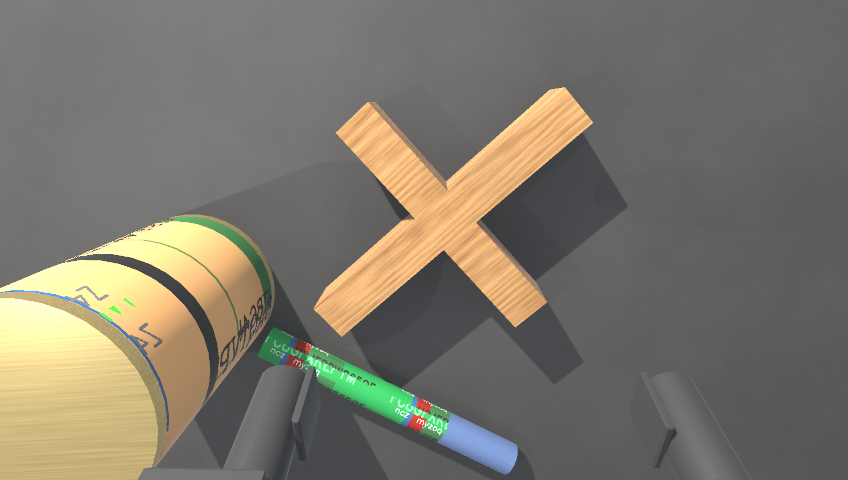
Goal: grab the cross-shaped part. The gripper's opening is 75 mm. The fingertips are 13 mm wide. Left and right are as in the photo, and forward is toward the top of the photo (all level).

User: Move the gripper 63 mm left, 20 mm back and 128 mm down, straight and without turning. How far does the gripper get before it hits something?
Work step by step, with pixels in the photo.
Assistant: Path of the gripper's tip: [474, 388] to [328, 283]
Height above the table: 128 mm to 1 mm
After 64 mm, a finger hits the can at [174, 388].
Answer: About 64 mm

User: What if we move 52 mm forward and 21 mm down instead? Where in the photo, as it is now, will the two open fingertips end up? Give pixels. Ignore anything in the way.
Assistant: [326, 160] and [623, 162]

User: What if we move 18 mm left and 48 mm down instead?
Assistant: [298, 308] and [525, 311]
